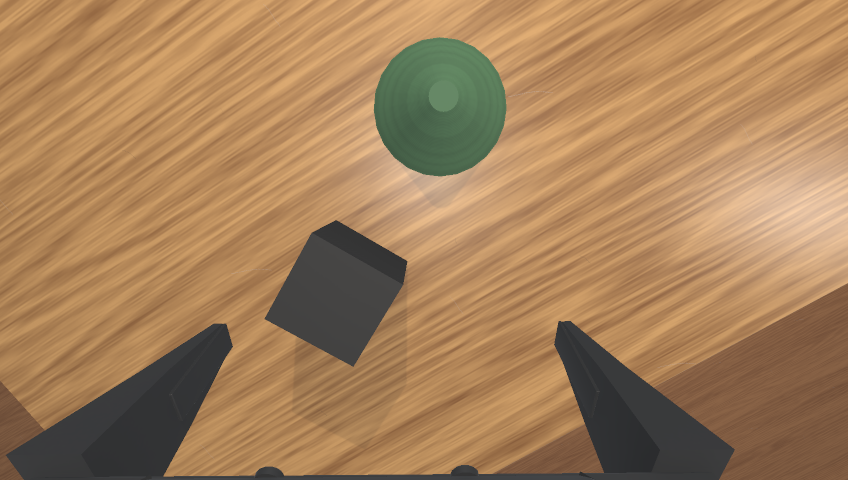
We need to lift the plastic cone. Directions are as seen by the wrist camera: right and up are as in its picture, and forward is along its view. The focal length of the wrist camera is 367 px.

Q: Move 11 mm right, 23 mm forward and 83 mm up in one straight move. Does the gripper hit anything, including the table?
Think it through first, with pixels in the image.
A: Path of the gripper's tip: [393, 333] to [425, 108]
Height above the table: 69 mm to 32 mm
Nothing is in the way.
Answer: No
